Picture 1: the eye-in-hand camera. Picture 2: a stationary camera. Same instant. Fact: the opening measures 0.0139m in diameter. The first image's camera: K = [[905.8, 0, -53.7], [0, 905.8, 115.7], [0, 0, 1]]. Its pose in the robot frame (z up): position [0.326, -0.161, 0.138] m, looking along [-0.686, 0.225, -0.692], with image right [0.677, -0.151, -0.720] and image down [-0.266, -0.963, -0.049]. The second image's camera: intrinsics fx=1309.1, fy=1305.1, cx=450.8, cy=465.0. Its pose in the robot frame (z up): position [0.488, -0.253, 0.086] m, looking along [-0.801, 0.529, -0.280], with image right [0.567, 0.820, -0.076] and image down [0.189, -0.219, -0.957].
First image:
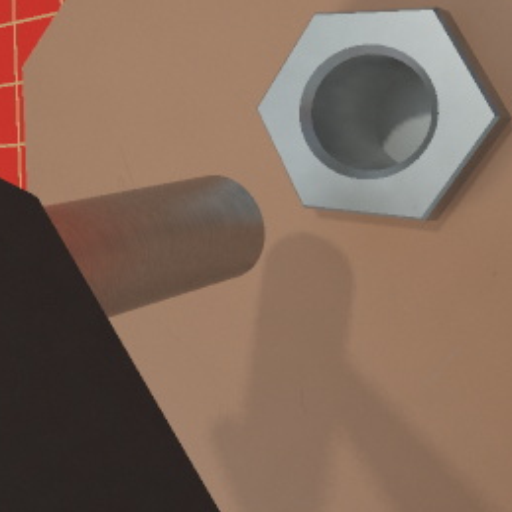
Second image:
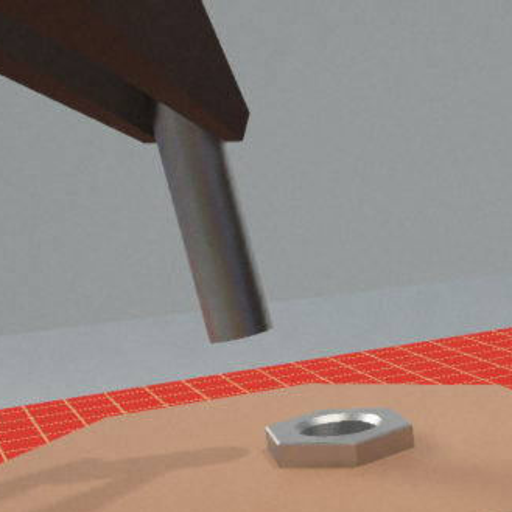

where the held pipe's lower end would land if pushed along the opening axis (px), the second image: [252, 425]

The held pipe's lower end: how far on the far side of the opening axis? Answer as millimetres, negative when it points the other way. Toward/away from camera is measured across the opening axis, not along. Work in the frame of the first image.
9.5

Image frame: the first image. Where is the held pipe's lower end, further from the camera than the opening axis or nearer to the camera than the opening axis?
further
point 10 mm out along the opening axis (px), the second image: [331, 370]

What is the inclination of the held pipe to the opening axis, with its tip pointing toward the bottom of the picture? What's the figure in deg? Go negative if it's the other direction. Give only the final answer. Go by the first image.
-6.7

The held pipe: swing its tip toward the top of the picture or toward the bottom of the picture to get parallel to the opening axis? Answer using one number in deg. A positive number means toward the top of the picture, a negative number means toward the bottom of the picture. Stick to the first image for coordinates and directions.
-6.7
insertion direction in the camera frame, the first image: [0.72, 0.05, 0.69]
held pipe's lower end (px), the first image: [217, 226]
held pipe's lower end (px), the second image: [241, 334]
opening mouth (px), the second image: [337, 424]

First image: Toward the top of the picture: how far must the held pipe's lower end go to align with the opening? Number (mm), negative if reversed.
13.6

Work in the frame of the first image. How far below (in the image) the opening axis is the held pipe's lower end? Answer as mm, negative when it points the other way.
13.6
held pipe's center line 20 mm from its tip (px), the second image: [213, 225]
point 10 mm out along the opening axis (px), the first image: [328, 106]
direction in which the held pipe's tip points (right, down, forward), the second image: [0.21, 0.95, 0.24]
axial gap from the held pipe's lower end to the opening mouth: 16.9 mm
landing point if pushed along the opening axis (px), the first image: [287, 222]
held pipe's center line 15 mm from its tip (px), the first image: [131, 248]
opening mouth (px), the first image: [365, 111]
